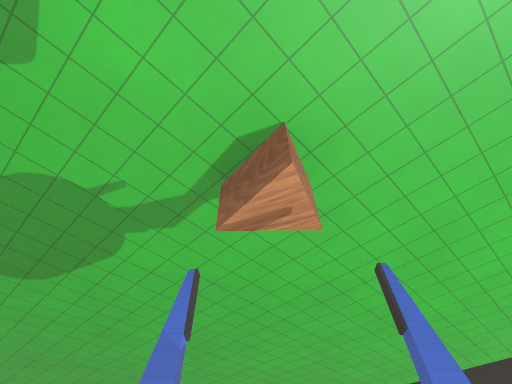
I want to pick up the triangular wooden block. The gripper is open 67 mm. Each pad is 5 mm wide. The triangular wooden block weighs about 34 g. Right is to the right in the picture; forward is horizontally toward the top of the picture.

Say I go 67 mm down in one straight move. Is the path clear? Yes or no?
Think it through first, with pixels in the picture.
Path of the gripper's tip: (287, 268) to (275, 167)
Height above the table: 86 mm to 18 mm
Nothing is in the way.
Answer: Yes
